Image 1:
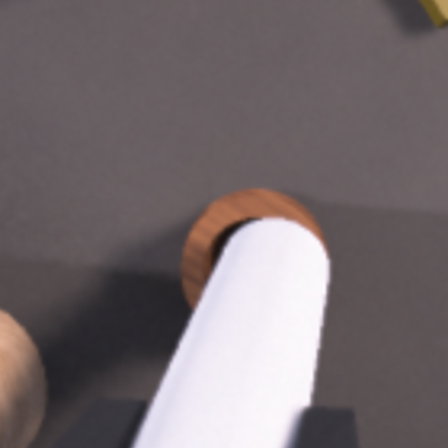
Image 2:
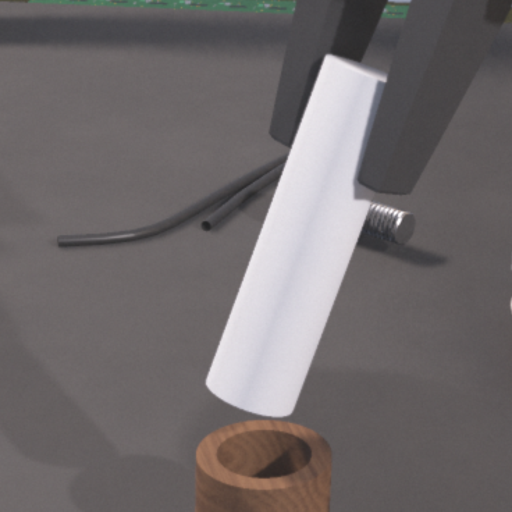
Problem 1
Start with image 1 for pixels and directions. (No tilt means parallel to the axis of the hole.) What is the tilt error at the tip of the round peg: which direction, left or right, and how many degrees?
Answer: Right, 8°
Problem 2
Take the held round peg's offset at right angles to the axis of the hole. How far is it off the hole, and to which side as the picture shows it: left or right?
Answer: 4.0 mm to the right
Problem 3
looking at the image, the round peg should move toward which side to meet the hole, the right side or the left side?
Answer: the left side
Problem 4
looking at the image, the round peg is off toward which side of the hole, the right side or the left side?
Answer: the right side
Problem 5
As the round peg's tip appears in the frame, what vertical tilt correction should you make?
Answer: Tip tilted down
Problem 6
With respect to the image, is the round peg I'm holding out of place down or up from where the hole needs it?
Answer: up
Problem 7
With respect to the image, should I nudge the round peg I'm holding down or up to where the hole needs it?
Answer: down
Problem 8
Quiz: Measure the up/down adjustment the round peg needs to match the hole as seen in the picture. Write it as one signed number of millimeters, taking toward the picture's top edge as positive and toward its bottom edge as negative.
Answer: -0.9 mm
